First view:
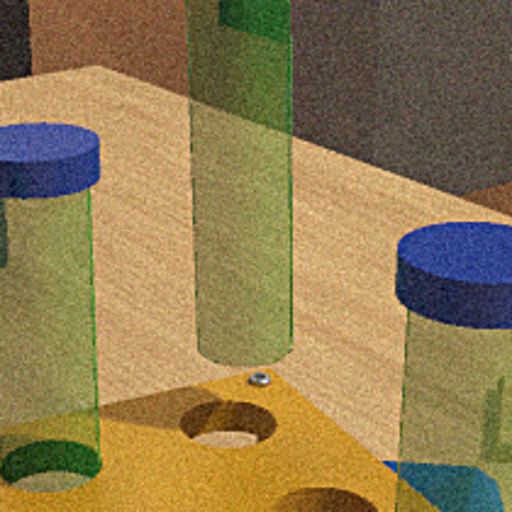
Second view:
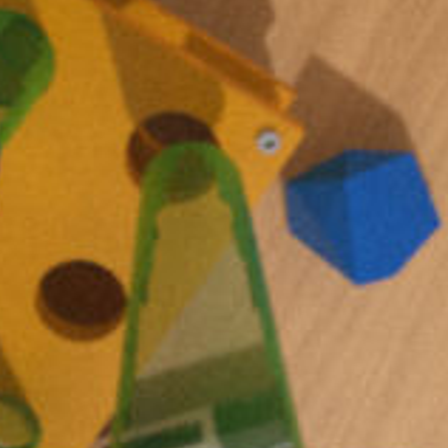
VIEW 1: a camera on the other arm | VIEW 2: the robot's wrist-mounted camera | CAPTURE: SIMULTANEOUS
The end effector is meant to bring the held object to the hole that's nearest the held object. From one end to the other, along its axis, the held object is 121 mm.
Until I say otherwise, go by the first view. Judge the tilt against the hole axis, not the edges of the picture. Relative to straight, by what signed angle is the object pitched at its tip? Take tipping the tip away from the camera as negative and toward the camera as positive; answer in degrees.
+4.2°
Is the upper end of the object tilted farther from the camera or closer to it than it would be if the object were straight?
farther
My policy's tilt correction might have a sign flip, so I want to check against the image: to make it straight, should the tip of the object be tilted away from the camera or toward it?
The tip should be tilted away from the camera.
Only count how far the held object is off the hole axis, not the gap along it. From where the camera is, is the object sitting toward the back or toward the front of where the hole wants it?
back
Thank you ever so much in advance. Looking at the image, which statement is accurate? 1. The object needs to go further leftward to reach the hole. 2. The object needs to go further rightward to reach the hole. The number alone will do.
1
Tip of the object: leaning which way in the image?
Right
